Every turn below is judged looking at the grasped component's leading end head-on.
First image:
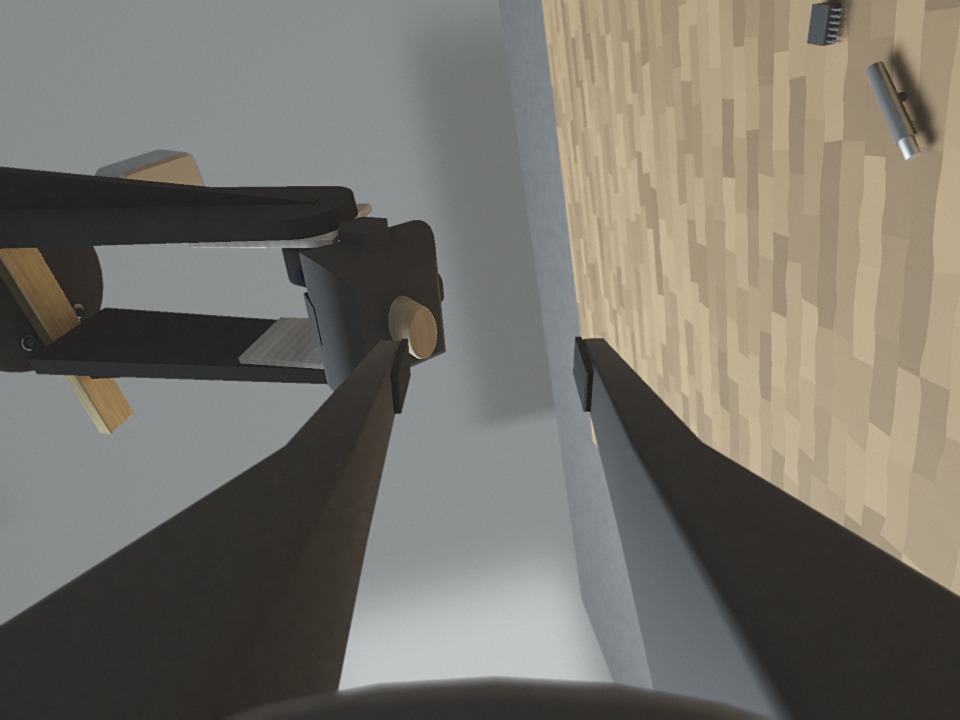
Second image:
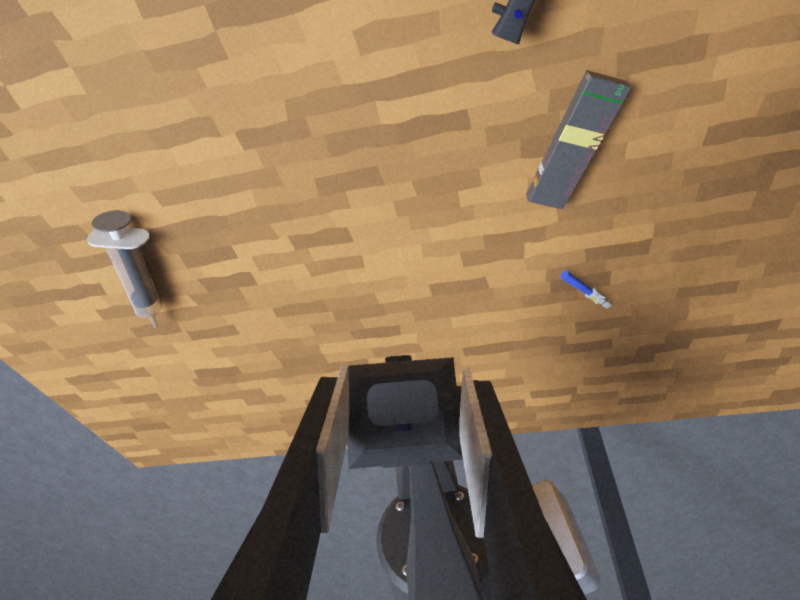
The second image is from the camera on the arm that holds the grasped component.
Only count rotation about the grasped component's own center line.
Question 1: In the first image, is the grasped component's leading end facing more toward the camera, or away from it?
toward
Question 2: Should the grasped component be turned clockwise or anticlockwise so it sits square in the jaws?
anticlockwise
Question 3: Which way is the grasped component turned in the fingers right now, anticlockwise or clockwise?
clockwise
